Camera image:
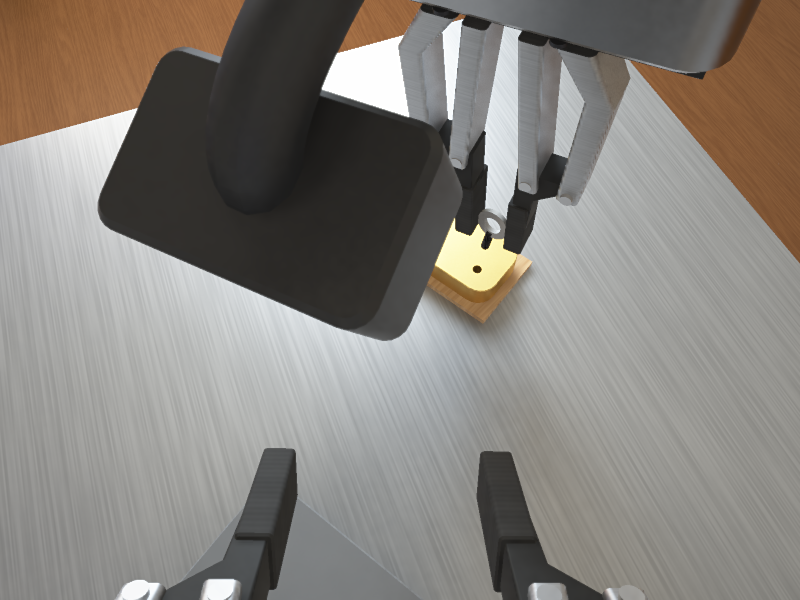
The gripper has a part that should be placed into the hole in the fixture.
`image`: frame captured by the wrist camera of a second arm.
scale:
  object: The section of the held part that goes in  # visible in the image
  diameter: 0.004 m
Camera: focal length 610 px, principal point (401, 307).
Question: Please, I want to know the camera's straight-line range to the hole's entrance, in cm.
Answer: 29.4 cm

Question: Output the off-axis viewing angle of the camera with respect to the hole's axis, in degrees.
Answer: 32

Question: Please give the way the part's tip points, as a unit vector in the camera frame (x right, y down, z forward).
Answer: [-0.10, 0.47, 0.88]

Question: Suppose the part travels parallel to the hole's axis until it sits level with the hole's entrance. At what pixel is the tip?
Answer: (480, 267)

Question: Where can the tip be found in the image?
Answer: (484, 246)

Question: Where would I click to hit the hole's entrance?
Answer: (477, 269)

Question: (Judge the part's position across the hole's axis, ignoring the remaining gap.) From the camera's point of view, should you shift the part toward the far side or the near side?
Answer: The near side

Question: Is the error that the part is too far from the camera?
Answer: Yes

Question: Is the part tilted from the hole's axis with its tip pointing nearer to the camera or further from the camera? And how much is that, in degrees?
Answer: 2° nearer

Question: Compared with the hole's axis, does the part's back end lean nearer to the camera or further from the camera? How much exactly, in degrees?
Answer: 2° further

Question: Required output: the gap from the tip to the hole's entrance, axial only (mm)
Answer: 18

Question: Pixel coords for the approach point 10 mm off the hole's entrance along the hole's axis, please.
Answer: (479, 257)

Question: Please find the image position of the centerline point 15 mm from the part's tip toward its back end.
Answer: (492, 226)

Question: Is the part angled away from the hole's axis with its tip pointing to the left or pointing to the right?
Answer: left
